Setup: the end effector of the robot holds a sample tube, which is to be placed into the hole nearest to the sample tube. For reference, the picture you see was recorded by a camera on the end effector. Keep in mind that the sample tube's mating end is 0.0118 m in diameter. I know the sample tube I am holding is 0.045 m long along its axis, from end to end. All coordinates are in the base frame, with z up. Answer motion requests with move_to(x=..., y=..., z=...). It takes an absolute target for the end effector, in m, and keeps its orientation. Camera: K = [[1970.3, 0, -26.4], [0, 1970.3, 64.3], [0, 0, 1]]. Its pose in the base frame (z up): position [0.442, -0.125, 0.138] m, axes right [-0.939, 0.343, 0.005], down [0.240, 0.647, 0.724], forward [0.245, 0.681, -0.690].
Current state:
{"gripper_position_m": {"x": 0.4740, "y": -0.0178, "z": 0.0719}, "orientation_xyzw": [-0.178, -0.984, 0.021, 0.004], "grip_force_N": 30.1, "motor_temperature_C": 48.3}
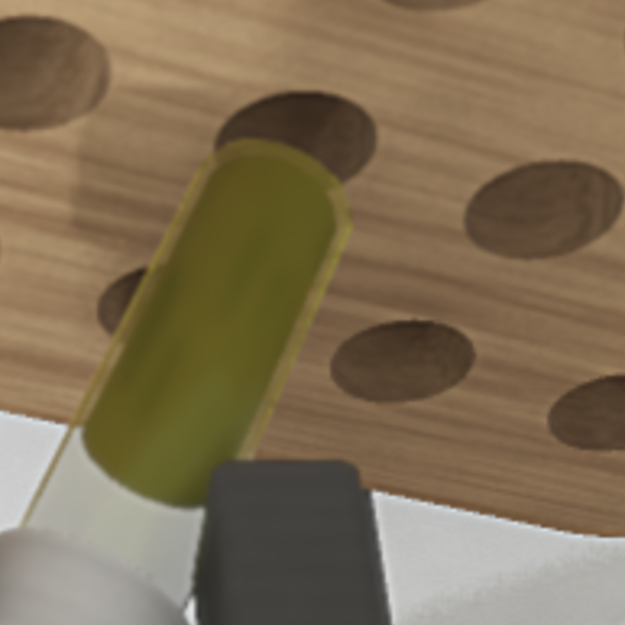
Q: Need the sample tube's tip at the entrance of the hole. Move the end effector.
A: move_to(x=0.4725, y=-0.0165, z=0.0669)
